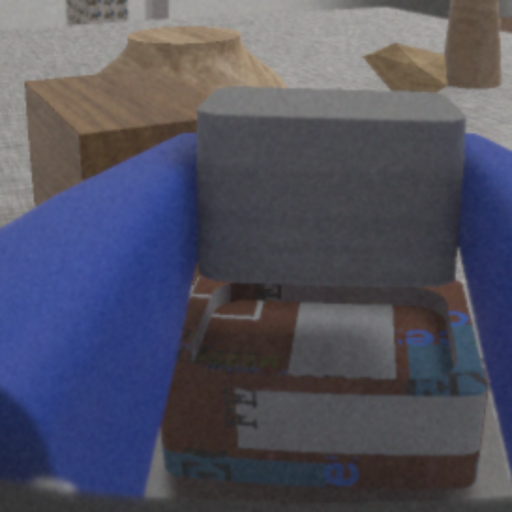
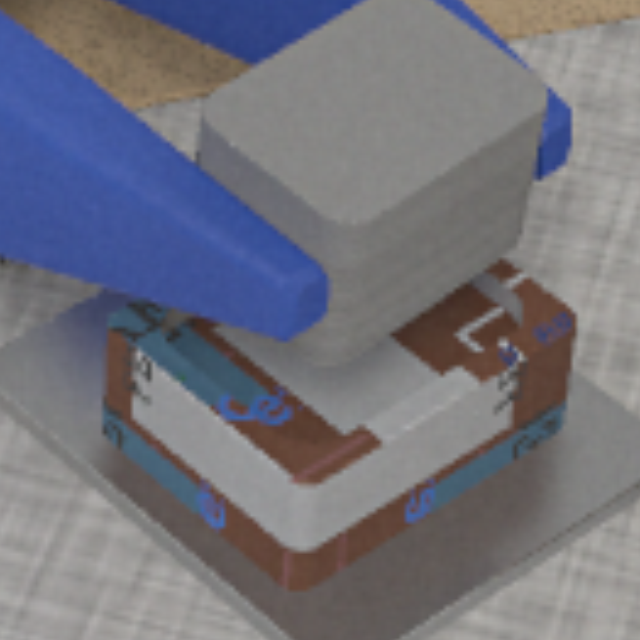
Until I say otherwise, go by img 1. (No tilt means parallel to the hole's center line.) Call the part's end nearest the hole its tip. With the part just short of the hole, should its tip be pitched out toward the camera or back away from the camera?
Back away from the camera

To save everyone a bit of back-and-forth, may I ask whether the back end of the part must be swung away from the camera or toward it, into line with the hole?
Toward

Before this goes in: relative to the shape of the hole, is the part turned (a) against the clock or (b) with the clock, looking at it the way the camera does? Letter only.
a
